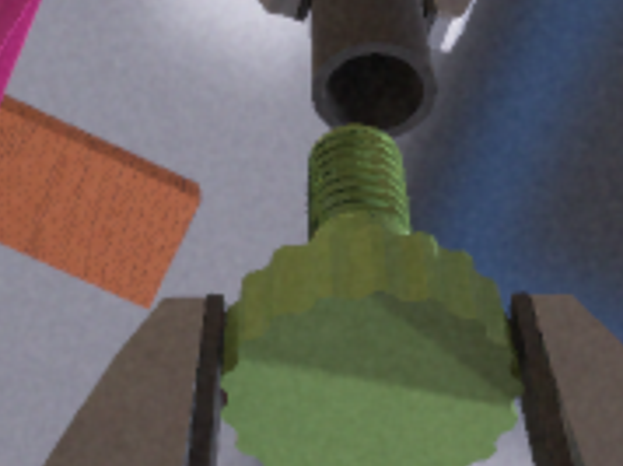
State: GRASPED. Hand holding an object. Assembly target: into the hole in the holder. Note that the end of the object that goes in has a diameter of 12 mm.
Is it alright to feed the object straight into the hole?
No. Swing the object's rear end 3 degrees away from the camera, pivoting on its tip. Move the object 3.2 mm right and 0.9 mm toward the camera. Then slide it straight in.
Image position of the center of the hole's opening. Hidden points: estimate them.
[374, 93]
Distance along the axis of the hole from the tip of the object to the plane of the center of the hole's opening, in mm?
11.3 mm
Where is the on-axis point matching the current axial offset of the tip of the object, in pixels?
[379, 152]
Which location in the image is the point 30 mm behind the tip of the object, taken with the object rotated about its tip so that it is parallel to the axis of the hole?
[368, 377]
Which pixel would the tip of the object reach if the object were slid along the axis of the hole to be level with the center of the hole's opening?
[350, 100]
